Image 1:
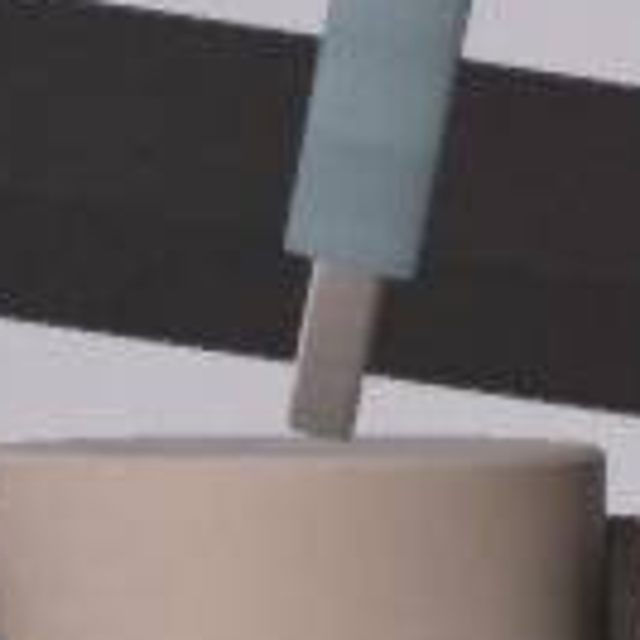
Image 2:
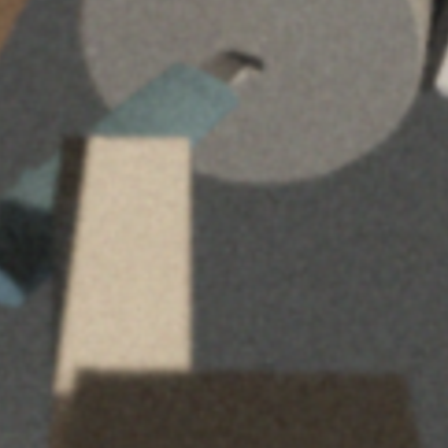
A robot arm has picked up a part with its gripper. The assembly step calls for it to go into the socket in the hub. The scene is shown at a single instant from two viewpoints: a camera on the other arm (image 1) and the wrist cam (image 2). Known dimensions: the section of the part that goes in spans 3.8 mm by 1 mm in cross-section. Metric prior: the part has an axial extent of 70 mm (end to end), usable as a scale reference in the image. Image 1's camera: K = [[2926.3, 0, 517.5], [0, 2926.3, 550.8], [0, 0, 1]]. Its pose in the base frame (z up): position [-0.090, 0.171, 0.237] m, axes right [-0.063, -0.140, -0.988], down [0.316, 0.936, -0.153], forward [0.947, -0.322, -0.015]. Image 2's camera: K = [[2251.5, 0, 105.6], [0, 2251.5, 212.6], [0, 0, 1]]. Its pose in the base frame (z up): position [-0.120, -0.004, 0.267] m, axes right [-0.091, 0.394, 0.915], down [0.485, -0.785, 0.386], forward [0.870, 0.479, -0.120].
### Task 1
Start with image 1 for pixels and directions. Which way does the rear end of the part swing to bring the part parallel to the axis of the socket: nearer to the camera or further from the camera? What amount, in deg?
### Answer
further, 18°

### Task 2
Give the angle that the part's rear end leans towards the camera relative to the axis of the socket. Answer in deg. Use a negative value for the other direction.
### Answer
18

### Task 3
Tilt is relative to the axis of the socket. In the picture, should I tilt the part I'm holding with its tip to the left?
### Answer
No

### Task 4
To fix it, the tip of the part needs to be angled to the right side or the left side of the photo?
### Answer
It needs to be angled to the right side.

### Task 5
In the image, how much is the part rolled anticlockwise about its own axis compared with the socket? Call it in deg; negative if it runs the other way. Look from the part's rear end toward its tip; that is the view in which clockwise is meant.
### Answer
-6
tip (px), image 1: [317, 433]
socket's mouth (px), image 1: [297, 443]
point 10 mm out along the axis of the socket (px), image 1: [296, 258]
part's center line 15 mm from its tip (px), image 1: [368, 169]
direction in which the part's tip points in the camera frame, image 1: [-0.20, 0.91, 0.36]
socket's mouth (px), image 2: [242, 60]
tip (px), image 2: [230, 63]
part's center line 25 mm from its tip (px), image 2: [159, 122]
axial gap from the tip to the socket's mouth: 0.5 mm
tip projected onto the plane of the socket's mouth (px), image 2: [231, 60]
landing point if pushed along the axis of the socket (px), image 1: [317, 443]
